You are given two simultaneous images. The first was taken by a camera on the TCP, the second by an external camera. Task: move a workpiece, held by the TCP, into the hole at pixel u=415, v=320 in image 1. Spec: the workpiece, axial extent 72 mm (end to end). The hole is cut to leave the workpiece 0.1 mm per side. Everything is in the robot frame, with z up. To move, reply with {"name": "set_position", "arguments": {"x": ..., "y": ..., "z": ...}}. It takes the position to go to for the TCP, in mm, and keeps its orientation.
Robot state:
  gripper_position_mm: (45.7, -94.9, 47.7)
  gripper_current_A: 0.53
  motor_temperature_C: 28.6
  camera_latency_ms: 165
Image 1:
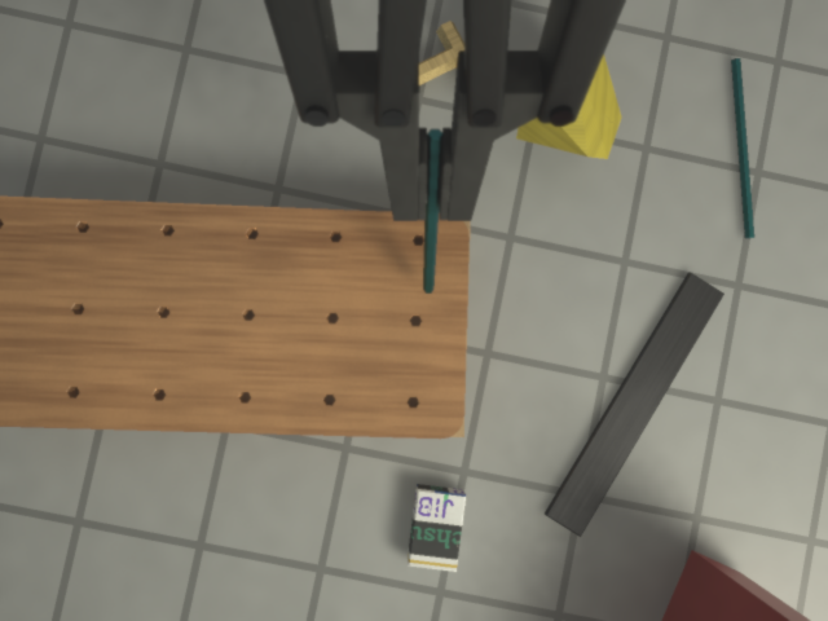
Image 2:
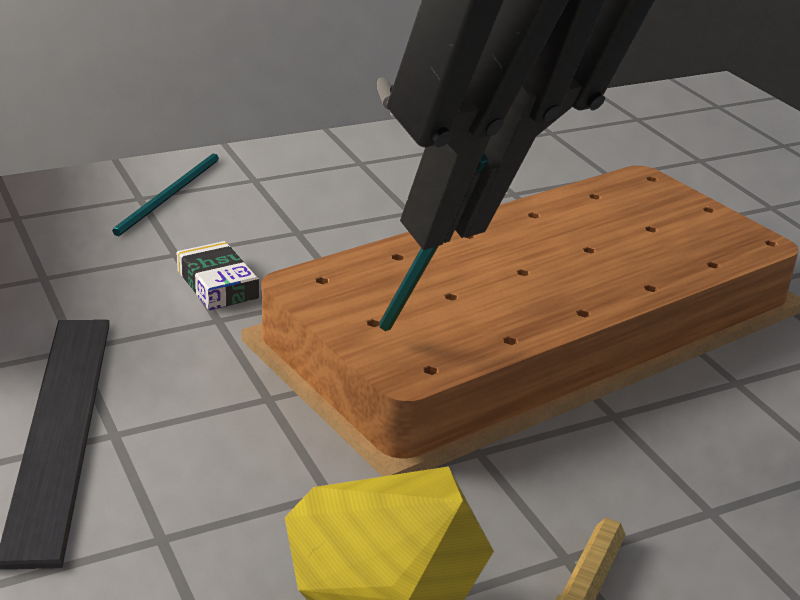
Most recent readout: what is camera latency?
165 ms
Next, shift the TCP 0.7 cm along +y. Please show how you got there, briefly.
Now at (45.7, -94.9, 47.7)
Move by (0.0, 7.0, 0.0)
x: 45.7 + 0.0 = 45.7
y: -94.9 + 7.0 = -87.9
z: 47.7 + 0.0 = 47.7
Answer: {"name": "set_position", "arguments": {"x": 45.7, "y": -87.9, "z": 47.7}}
